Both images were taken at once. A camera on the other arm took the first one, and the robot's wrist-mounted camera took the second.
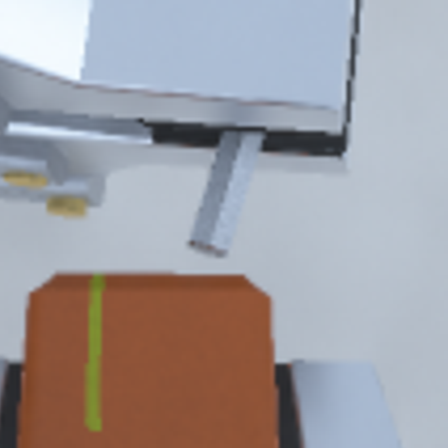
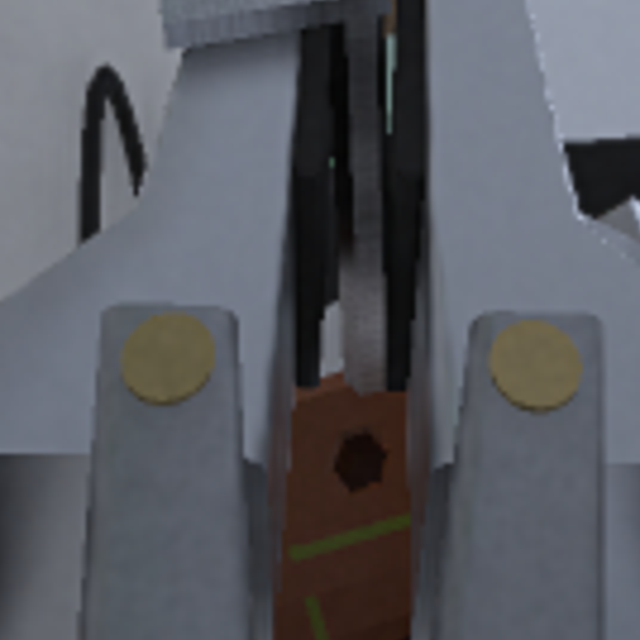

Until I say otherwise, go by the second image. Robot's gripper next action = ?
Tilt the held Allen key's tail end 10 degrees to the left and 19 degrees toward the bottom of the picture, pivoting on its tip. Turn it 5 degrees clockwise, as seen from its tail end. Shift the held Allen key 2.0 mm to the left and 4.1 mm toward the bottom of the picture. Then guide it straight in.
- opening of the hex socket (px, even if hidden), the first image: (164, 323)
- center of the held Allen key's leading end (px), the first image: (207, 251)
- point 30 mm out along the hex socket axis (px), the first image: (165, 36)
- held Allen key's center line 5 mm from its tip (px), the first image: (223, 197)
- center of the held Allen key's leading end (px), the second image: (368, 376)
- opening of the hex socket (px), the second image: (358, 459)
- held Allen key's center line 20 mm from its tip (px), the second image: (361, 178)
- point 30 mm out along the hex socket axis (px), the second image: (247, 300)
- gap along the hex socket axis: 5.5 mm
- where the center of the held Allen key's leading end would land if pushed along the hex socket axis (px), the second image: (384, 402)
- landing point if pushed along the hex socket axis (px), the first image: (208, 311)
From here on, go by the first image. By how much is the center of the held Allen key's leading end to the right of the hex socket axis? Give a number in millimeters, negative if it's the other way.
+3.7
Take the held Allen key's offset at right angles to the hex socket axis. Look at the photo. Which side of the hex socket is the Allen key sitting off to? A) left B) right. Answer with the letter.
B
